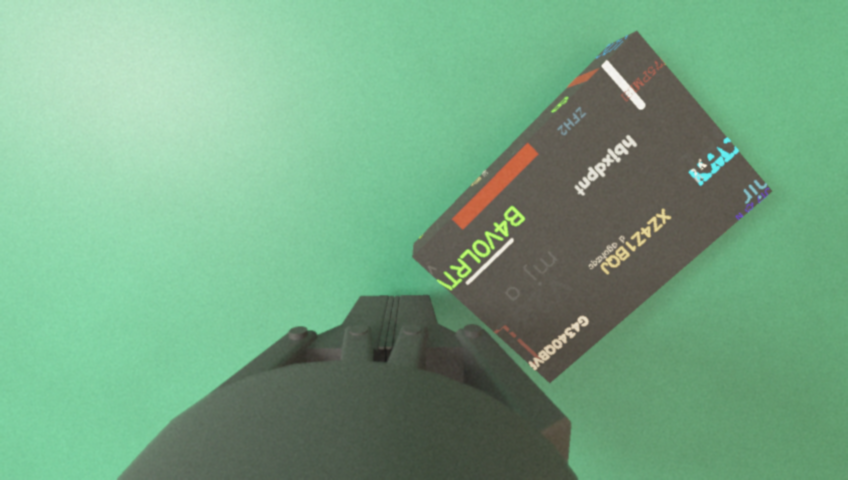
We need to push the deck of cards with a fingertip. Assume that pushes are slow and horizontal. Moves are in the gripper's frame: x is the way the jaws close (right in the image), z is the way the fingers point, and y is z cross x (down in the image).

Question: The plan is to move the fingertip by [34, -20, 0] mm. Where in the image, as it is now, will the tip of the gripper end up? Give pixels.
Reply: [499, 266]

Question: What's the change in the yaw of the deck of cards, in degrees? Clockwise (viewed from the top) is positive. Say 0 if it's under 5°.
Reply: 0

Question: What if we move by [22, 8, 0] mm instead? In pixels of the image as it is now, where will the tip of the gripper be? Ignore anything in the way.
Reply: [463, 347]

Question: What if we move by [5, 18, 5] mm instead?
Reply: [413, 366]
